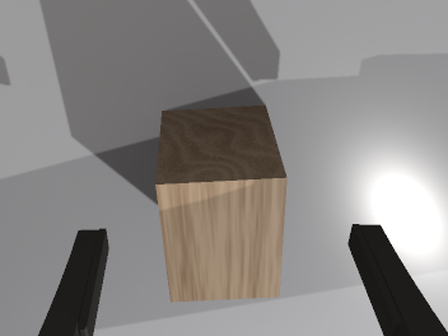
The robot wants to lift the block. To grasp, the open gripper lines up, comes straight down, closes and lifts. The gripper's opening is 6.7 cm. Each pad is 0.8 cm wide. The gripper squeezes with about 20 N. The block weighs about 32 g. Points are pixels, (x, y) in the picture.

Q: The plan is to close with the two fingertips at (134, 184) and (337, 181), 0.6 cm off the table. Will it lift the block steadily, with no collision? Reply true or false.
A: true
